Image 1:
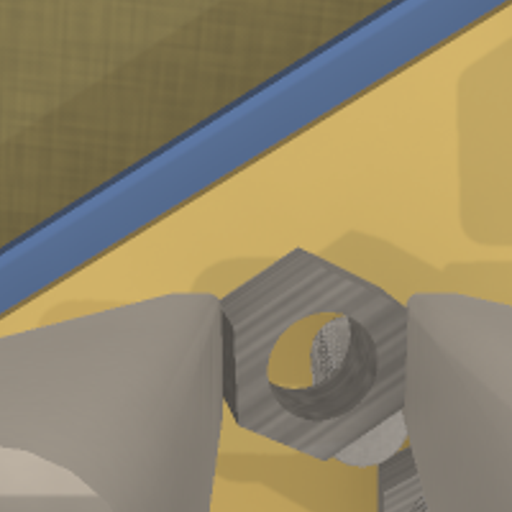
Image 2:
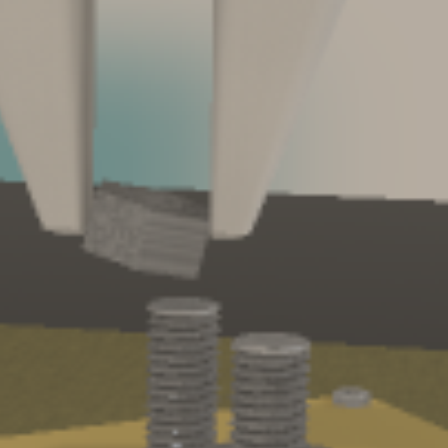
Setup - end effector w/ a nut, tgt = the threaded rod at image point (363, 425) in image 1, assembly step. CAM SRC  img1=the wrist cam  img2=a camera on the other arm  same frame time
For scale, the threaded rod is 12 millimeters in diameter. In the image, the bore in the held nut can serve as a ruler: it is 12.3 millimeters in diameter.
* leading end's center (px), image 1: (299, 339)
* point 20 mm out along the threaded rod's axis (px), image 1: (376, 501)
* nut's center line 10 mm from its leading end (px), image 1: (323, 366)
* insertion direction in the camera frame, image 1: [-0.01, -0.31, 0.95]
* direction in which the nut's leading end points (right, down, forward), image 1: [-0.24, -0.29, 0.93]
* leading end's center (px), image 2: (141, 258)
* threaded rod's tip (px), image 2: (183, 304)
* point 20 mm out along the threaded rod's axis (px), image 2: (185, 179)
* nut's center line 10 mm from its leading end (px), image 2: (156, 200)
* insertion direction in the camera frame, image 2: [-0.02, 0.98, 0.22]
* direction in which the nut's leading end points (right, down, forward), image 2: [-0.26, 0.94, 0.21]
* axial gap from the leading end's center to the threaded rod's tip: 4.7 mm
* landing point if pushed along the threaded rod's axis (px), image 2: (140, 286)
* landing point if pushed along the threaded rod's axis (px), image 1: (299, 326)
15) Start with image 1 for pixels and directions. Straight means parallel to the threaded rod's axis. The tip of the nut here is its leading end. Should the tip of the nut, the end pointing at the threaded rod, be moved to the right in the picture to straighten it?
Yes
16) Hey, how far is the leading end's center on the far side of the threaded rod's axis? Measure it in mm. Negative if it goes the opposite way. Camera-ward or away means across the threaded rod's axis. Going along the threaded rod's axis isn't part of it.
-14.0
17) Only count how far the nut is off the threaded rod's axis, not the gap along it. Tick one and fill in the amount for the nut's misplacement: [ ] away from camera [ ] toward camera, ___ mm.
Toward camera, 14.0 mm
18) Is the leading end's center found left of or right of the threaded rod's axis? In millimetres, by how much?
6.2 mm left
